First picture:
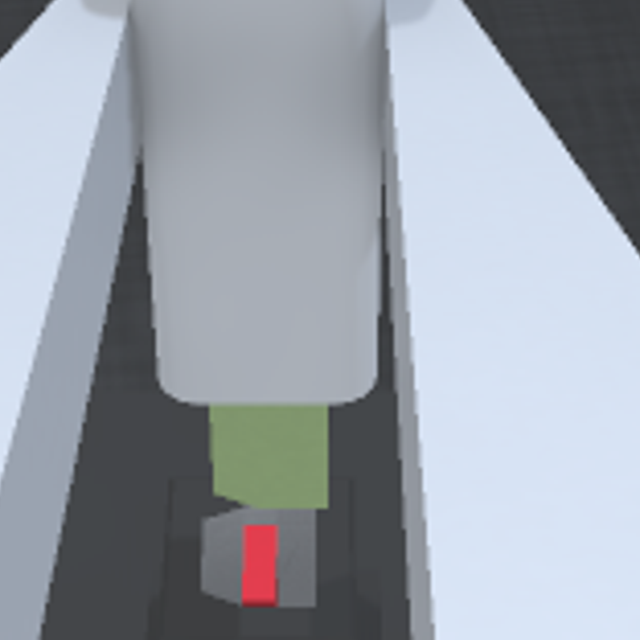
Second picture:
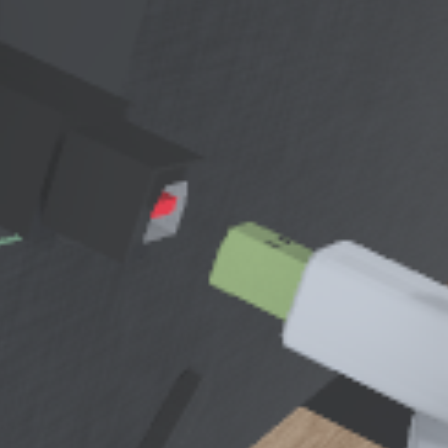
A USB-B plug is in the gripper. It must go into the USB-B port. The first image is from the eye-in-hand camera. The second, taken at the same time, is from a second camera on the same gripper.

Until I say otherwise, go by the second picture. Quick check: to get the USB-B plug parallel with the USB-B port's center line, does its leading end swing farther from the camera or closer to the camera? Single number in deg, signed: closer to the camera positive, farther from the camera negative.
0
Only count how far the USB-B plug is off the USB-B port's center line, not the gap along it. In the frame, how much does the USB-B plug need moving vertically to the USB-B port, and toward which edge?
1 mm, toward the top edge
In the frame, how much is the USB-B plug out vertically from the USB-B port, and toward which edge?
1 mm, toward the bottom edge
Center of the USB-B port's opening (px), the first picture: (259, 554)
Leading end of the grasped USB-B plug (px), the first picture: (272, 461)
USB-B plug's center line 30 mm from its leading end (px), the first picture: (263, 109)
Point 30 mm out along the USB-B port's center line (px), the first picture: (249, 234)
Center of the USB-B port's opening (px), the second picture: (168, 211)
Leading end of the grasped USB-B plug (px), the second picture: (230, 250)
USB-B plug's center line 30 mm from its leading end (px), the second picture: (440, 351)
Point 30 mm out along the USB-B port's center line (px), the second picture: (373, 309)
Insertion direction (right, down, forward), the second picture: [-0.89, -0.41, 0.22]
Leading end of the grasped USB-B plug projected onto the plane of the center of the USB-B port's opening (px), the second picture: (165, 218)
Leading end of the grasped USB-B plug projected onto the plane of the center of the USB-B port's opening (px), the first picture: (274, 556)
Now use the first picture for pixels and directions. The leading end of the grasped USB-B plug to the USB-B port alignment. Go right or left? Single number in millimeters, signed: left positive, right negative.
1
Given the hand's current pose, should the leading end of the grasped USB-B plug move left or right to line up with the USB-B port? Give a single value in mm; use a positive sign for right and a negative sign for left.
-1
